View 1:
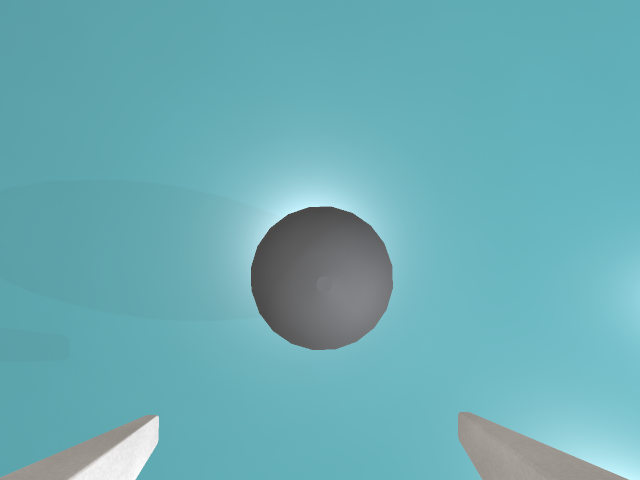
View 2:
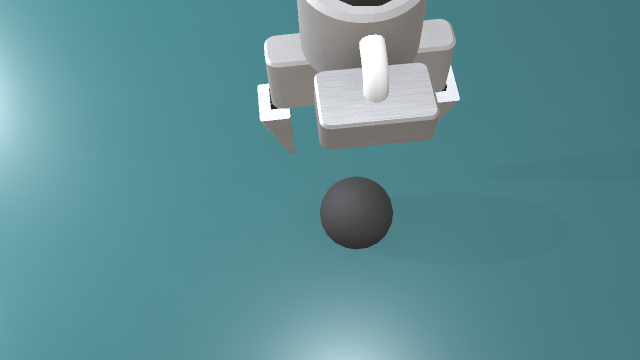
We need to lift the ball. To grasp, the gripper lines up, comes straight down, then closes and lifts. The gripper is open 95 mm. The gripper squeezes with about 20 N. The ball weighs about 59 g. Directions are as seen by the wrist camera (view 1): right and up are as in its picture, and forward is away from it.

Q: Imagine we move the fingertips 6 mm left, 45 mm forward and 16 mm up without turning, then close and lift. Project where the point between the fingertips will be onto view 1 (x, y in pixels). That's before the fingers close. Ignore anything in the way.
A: (298, 339)

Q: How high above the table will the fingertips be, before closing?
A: 16 mm

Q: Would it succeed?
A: No

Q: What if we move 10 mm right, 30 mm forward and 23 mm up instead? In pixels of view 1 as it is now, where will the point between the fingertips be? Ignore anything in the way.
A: (336, 330)

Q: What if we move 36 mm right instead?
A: (422, 425)

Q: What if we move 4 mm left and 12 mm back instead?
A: (296, 449)
